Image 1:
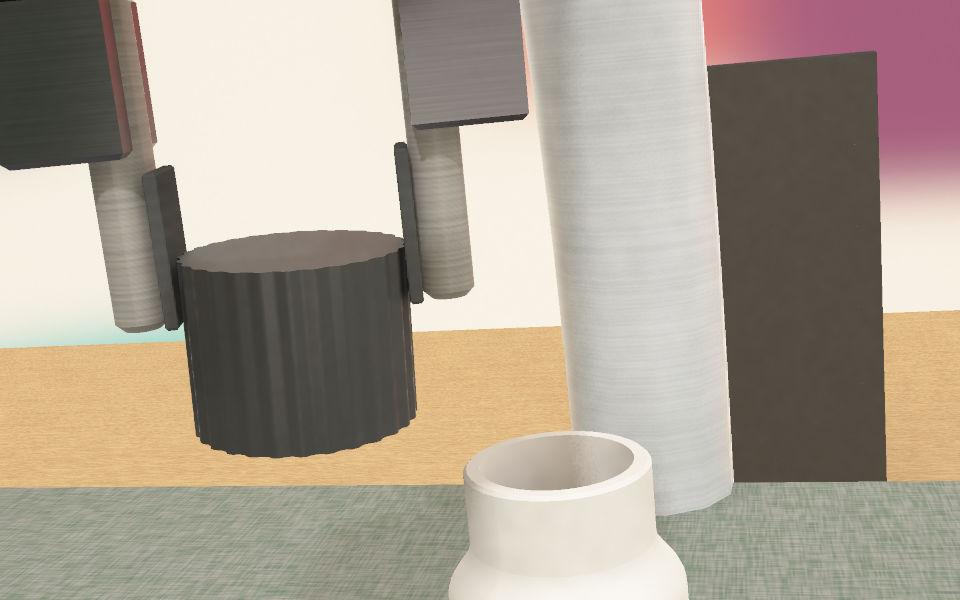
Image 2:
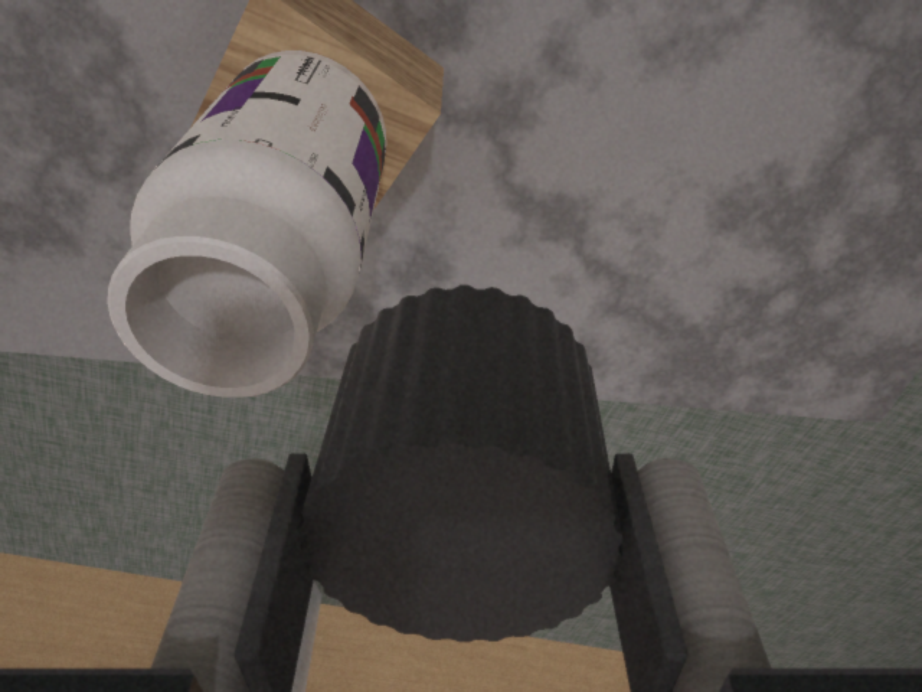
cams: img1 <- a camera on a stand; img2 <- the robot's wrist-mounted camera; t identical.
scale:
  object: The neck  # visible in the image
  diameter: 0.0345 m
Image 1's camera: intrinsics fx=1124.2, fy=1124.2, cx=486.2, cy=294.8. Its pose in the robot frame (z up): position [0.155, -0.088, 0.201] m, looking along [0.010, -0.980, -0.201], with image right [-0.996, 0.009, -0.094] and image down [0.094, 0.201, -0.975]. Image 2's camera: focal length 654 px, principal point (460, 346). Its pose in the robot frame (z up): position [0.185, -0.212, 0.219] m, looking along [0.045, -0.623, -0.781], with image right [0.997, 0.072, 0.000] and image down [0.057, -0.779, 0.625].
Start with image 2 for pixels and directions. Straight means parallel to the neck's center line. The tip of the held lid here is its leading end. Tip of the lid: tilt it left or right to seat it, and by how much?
Left by 3°
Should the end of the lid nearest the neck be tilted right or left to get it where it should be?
left
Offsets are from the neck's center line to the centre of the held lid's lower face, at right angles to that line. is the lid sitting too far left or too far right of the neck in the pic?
too far right
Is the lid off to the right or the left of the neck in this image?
The right
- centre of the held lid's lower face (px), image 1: (307, 418)
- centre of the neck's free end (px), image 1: (556, 461)
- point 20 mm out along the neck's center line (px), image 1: (547, 355)
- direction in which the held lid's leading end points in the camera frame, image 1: [0.05, 0.97, 0.22]
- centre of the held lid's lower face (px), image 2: (468, 390)
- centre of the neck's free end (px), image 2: (211, 326)
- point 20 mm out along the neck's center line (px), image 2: (171, 408)
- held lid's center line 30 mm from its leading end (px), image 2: (459, 550)
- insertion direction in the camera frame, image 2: [0.00, -0.63, 0.78]
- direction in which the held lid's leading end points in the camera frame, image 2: [0.04, -0.60, 0.80]
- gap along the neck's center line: 12 mm
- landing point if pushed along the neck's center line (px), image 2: (467, 342)
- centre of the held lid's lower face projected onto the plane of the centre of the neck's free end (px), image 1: (316, 482)
